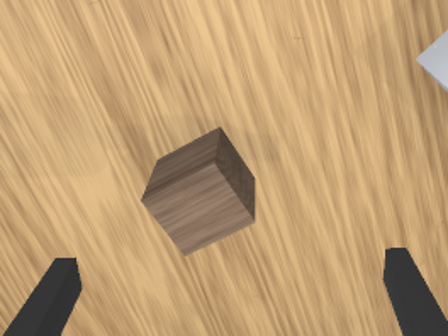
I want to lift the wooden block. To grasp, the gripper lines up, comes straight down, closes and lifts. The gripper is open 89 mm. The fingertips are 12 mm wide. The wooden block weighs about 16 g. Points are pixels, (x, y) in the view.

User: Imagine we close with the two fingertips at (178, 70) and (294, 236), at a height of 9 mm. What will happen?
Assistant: It's held firmly, and lifts cleanly.
